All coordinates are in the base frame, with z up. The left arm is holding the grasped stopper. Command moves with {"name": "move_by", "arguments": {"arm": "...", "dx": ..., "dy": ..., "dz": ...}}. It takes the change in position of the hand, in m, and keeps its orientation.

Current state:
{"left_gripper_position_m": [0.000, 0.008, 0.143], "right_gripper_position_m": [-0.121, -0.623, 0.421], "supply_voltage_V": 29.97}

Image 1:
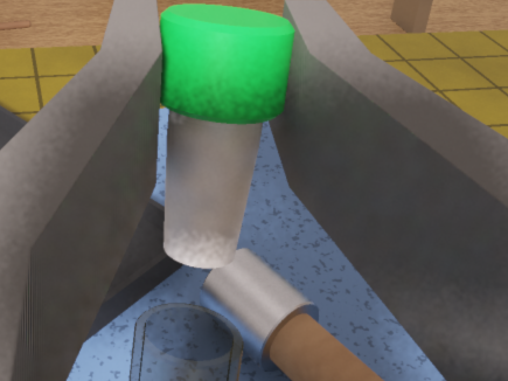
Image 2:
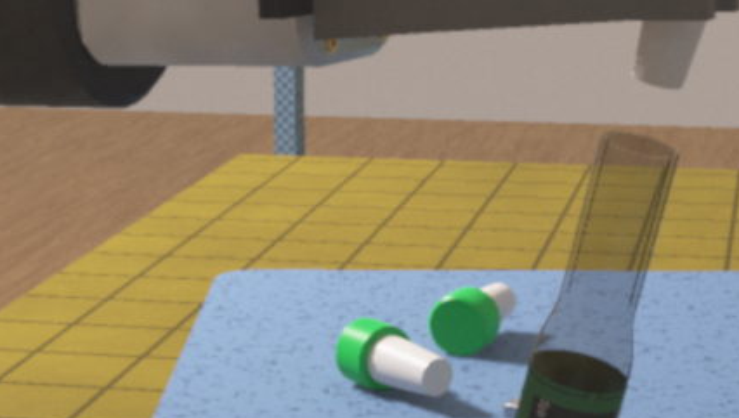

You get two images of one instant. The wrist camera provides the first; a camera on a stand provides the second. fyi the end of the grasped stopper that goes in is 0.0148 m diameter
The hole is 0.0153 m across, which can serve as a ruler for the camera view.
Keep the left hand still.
{"name": "move_by", "arguments": {"arm": "left", "dx": 0.000, "dy": 0.000, "dz": 0.000}}
